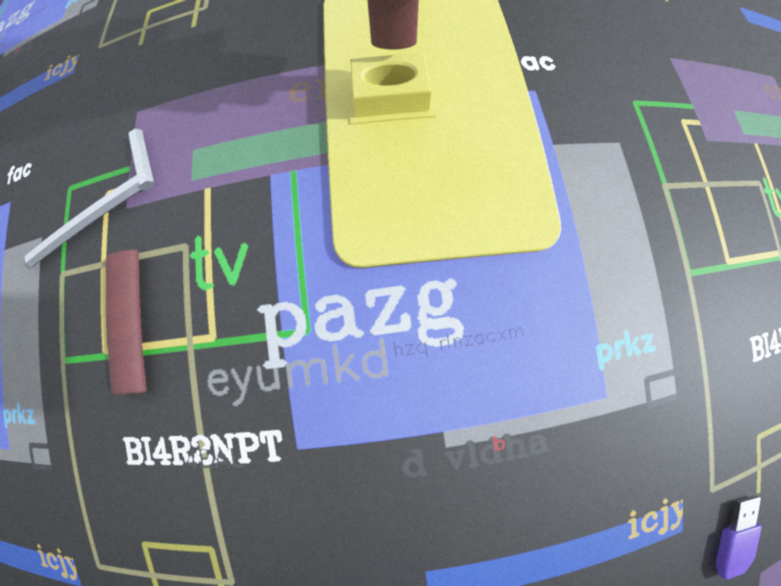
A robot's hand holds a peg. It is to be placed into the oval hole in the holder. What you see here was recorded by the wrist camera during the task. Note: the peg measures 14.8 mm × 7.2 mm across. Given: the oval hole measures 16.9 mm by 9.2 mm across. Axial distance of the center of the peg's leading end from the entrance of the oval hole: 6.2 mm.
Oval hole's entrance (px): [389, 73]
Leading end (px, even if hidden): [394, 43]
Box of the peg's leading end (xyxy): [372, 36, 415, 49]
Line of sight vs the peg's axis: 43 degrees
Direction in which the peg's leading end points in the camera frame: [0.01, 0.17, 0.99]
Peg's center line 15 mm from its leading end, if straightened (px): [393, 10]
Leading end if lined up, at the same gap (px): [389, 61]
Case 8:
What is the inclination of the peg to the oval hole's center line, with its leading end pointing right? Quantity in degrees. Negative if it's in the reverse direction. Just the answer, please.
0
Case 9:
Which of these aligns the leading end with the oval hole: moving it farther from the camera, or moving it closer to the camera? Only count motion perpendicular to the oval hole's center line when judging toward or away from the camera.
Closer
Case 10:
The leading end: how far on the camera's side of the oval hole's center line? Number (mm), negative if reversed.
-8.0
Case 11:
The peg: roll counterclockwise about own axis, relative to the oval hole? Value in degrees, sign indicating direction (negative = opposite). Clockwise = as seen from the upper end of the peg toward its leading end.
-5
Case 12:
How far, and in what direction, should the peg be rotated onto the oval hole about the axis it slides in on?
5 degrees counterclockwise
